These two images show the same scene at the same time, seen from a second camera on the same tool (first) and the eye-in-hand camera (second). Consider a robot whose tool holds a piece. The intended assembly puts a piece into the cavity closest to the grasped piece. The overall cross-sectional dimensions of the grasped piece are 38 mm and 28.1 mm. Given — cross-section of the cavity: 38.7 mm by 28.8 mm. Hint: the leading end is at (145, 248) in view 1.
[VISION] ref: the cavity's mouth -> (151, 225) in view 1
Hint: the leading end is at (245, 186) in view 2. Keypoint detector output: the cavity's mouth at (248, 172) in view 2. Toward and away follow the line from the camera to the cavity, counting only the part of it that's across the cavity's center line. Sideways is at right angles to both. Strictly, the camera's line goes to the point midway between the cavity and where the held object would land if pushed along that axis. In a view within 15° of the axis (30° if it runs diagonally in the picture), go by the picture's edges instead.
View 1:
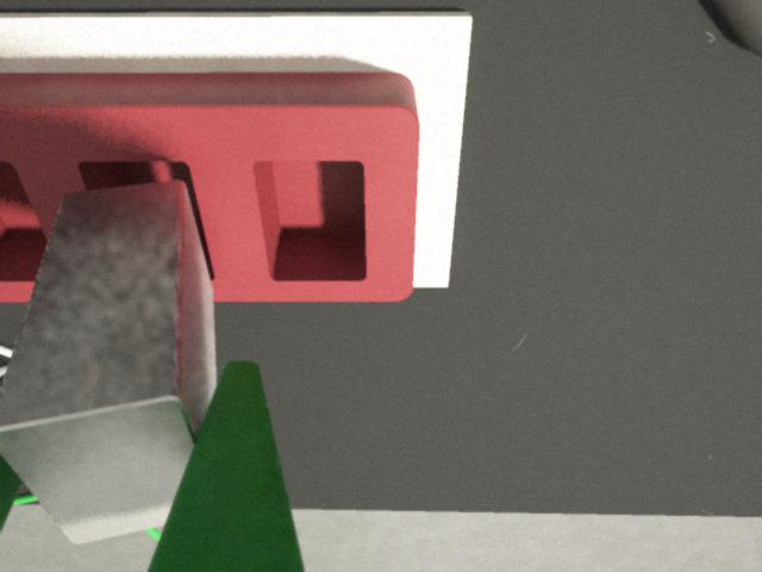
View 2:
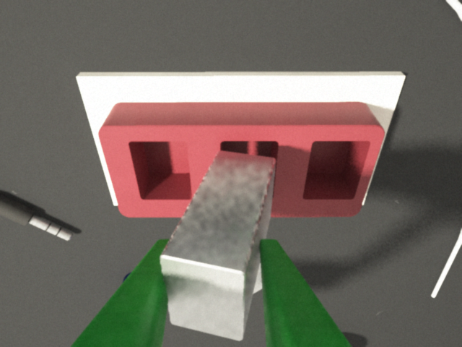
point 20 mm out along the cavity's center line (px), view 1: (125, 268)
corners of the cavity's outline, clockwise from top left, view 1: (75, 161), (188, 161), (216, 281), (119, 281)
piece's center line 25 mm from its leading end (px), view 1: (138, 313)
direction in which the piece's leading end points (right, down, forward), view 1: [-0.24, -0.64, 0.73]
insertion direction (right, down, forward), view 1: [0.00, -0.62, 0.79]
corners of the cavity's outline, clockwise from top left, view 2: (220, 141), (279, 140), (273, 199), (221, 199)
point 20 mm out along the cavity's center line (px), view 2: (250, 198)
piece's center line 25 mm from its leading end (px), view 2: (233, 219)
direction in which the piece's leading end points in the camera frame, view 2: [0.24, -0.55, 0.80]
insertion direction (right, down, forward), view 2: [0.00, -0.62, 0.79]
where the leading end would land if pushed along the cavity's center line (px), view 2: (244, 172)
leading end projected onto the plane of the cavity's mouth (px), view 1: (158, 225)
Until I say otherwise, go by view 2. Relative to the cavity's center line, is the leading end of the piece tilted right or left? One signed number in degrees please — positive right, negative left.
14
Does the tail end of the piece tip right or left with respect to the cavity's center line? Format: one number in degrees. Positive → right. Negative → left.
-14
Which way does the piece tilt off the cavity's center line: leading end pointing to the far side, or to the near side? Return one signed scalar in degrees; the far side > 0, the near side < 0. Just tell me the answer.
5
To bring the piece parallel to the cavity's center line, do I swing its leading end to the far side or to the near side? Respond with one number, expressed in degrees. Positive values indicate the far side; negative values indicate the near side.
-5
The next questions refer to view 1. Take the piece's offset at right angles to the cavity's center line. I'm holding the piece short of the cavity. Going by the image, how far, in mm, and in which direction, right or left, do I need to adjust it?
1.6 mm, left
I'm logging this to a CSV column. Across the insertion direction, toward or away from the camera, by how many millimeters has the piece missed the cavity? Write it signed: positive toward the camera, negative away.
1.3
